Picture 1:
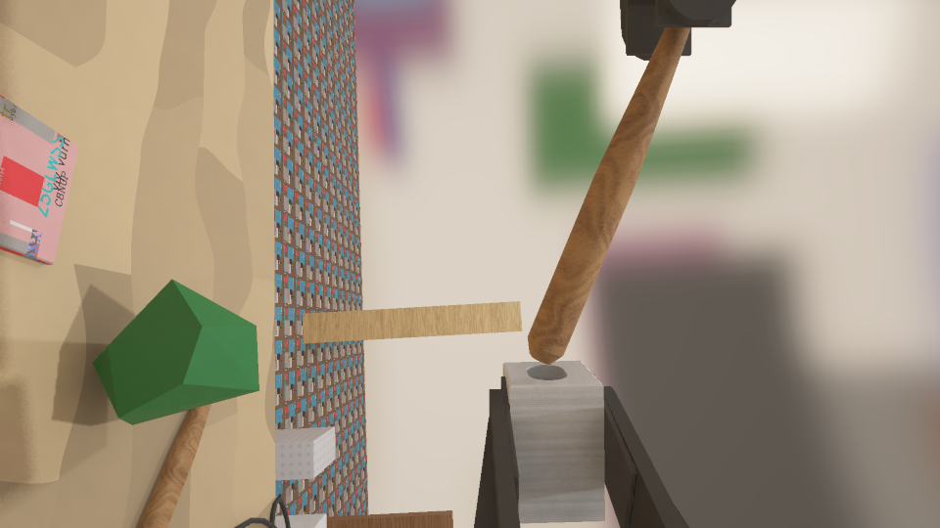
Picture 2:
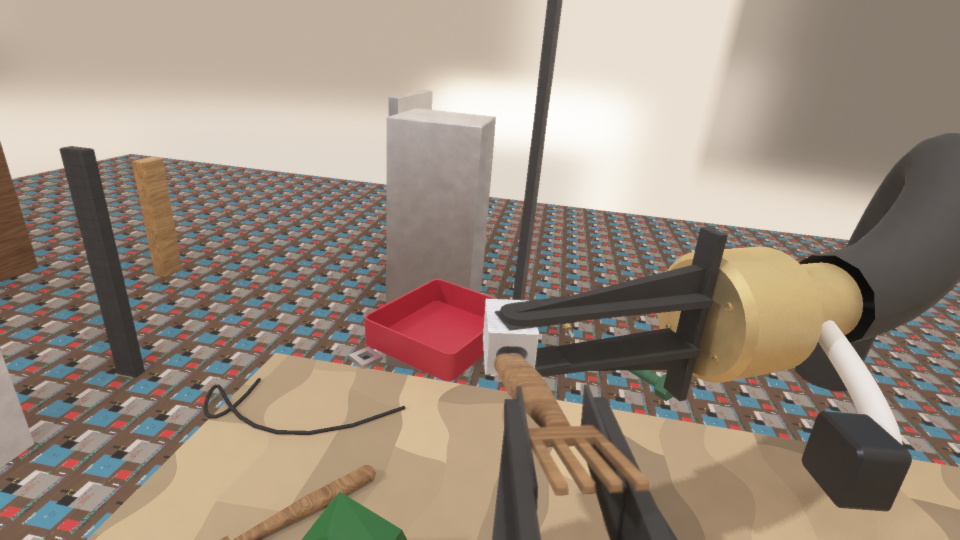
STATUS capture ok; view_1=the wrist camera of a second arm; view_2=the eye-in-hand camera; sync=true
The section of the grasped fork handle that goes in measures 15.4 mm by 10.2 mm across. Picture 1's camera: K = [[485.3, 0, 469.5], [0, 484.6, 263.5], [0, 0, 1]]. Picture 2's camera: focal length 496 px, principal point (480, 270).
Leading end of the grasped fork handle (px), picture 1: (539, 358)
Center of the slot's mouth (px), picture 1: (546, 372)
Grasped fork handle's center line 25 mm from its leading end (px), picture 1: (572, 281)
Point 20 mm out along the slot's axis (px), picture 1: (545, 304)
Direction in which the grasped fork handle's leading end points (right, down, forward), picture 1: [-0.37, 0.93, 0.07]
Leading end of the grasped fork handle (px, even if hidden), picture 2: (508, 362)
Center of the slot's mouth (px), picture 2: (512, 356)
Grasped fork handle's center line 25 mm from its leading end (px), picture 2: (515, 371)
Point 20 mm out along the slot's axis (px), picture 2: (515, 378)
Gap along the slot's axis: 3.6 mm
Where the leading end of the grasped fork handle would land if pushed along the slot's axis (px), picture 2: (507, 358)
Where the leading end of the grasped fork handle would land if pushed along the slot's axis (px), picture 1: (540, 370)

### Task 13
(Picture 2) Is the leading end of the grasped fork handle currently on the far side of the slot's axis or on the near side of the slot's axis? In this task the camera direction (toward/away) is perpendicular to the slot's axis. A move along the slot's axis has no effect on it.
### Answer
Far side

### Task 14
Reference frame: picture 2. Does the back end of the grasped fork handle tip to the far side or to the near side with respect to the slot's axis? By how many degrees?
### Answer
23 degrees to the near side

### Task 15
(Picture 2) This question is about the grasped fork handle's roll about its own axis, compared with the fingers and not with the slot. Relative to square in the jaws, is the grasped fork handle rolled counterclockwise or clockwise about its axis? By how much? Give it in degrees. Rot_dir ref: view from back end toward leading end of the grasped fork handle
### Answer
1 degree counterclockwise

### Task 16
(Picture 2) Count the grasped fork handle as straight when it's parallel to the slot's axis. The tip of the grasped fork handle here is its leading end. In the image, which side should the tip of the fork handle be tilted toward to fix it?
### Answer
Right

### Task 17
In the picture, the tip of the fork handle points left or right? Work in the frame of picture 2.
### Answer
left

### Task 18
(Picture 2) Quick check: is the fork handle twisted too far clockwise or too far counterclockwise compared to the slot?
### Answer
counterclockwise

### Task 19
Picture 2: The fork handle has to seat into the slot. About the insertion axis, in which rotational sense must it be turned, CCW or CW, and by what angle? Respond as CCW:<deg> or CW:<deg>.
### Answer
CW:4

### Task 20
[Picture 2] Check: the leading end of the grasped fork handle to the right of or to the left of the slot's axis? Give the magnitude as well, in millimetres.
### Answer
2.2 mm left

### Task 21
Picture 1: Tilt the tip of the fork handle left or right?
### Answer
Right

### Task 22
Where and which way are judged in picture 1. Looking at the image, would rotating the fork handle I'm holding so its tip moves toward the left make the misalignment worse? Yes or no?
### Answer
Yes

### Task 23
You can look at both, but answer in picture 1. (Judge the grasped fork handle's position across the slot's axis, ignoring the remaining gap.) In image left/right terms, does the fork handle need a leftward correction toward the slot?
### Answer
No

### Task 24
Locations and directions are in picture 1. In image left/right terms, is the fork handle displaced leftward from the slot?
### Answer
Yes
